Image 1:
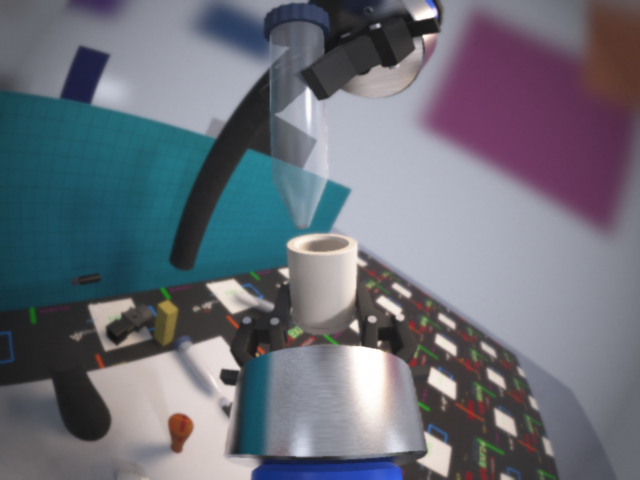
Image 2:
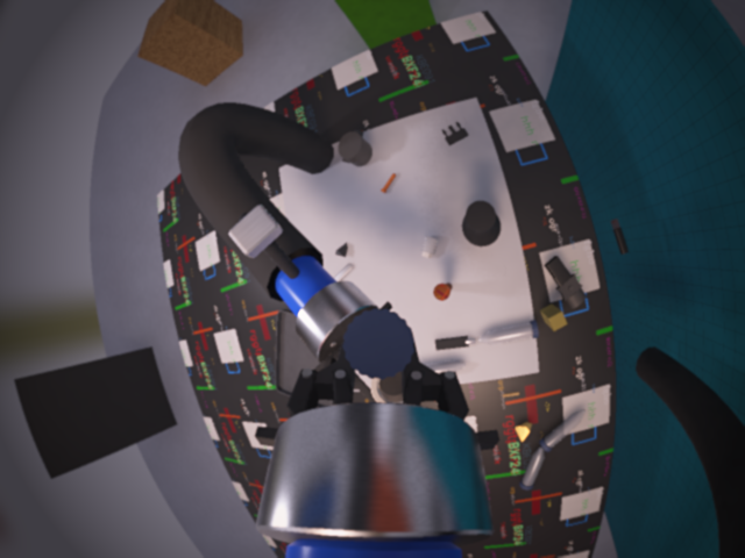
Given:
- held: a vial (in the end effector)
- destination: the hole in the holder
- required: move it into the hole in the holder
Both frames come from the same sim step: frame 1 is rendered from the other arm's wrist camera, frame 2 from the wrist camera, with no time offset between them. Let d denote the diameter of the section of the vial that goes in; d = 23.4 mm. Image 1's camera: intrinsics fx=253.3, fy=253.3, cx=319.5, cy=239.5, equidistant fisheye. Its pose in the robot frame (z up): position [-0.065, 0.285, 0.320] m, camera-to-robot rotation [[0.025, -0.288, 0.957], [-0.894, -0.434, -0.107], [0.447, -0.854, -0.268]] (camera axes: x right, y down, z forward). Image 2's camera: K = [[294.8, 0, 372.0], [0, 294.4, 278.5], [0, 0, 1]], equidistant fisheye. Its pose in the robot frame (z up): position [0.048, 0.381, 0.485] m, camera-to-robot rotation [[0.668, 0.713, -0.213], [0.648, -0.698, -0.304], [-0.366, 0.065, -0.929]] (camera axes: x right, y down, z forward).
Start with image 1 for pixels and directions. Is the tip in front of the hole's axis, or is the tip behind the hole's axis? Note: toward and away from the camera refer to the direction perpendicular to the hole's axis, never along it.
in front

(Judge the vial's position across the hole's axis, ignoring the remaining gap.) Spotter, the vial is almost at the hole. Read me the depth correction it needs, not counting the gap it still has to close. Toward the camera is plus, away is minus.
-29 mm

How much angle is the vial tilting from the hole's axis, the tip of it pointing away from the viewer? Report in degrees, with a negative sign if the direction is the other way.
0
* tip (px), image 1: [302, 226]
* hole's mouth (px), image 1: [321, 242]
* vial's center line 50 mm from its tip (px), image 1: [298, 112]
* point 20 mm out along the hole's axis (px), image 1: [321, 208]
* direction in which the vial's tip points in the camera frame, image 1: [0.03, 0.96, 0.29]
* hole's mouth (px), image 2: [396, 385]
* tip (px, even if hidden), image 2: [378, 351]
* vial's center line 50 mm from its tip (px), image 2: [378, 348]
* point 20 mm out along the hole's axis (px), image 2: [397, 388]
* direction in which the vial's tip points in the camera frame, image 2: [0.02, 0.27, 0.96]
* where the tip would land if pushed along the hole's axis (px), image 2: [378, 351]
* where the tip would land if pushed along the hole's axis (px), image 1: [303, 261]

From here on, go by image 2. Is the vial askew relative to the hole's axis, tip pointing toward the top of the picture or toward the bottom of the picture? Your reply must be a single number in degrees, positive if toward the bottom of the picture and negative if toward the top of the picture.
0

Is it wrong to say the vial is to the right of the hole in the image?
Yes

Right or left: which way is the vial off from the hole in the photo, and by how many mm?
Left, 14 mm
